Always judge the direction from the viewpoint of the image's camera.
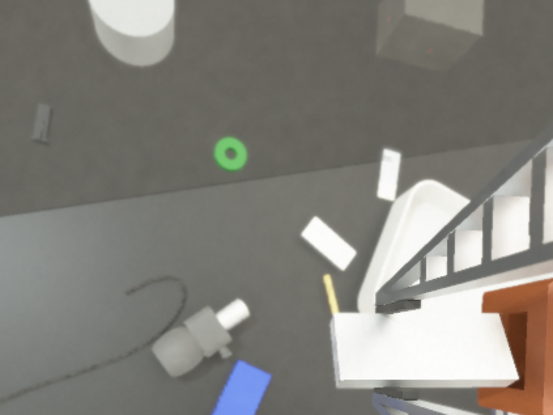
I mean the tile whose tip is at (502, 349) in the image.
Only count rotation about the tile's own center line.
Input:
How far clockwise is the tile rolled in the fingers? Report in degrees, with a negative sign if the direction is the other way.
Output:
-27
